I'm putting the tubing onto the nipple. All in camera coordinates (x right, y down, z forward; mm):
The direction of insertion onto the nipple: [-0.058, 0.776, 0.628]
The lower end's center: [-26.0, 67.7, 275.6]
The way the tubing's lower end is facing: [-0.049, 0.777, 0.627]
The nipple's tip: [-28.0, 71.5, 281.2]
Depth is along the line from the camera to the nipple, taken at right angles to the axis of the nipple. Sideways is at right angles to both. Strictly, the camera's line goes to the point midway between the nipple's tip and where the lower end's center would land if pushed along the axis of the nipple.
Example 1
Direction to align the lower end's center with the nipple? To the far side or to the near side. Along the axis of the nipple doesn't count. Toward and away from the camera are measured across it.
Far side
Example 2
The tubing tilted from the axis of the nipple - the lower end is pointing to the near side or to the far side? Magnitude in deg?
0.1° to the near side
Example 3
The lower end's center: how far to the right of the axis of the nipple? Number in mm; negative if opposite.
1.4
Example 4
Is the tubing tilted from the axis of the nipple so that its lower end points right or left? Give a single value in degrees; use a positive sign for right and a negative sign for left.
0.5
